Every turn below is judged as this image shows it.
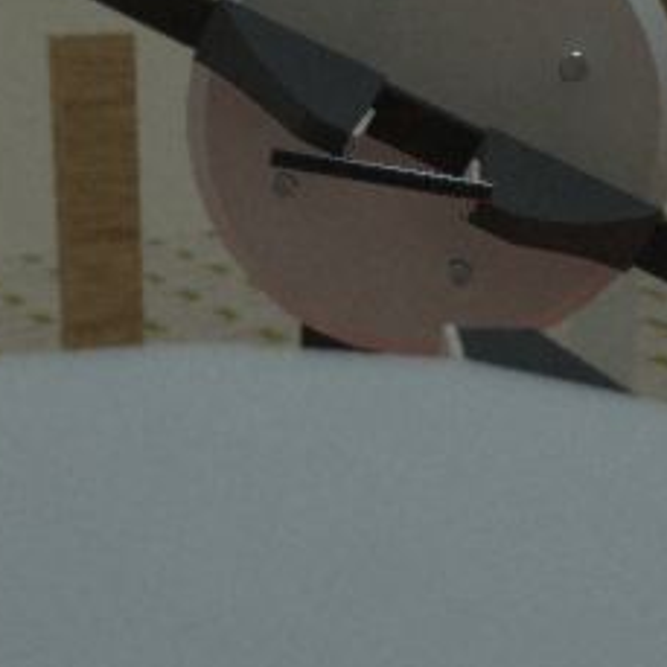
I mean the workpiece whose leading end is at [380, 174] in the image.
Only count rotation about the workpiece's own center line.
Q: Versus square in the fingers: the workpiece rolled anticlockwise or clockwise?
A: anticlockwise

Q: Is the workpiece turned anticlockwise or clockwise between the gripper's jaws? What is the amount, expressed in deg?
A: 17° anticlockwise
